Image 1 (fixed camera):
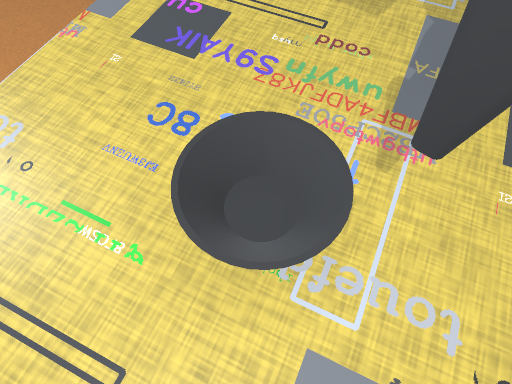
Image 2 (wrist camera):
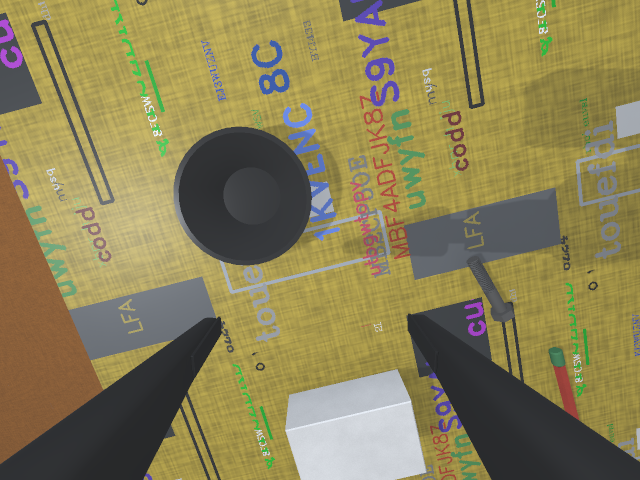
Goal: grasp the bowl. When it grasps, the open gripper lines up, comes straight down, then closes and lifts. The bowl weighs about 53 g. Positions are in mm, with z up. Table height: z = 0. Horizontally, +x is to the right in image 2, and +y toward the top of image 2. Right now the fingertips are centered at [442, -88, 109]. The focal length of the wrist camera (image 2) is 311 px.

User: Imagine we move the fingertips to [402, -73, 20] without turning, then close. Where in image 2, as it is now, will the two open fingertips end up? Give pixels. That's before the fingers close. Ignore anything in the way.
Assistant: [199, 251] and [317, 249]

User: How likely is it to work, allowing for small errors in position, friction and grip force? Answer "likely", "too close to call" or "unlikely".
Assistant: unlikely
